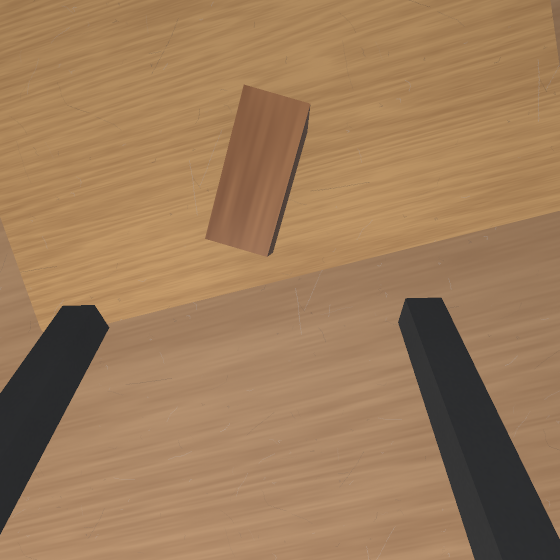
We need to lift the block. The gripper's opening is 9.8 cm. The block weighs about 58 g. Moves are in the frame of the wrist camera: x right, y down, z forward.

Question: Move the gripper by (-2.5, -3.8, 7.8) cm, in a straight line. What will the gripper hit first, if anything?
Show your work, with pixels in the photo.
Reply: Path of the gripper's tip: (248, 311) to (218, 232)
Height above the table: 9.6 cm to 1.5 cm
Nothing is in the way.
Answer: Nothing

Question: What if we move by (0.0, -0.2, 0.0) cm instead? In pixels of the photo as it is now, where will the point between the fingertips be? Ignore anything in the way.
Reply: (248, 305)

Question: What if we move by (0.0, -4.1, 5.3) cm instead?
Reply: (259, 217)

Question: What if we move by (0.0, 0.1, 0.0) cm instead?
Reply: (248, 313)

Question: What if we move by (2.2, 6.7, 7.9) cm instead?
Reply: (300, 413)

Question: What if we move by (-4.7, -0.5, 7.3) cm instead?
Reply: (177, 289)

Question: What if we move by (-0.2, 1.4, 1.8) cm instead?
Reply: (248, 343)

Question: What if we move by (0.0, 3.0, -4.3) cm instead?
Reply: (226, 486)

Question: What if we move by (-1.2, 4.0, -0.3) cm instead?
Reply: (209, 436)
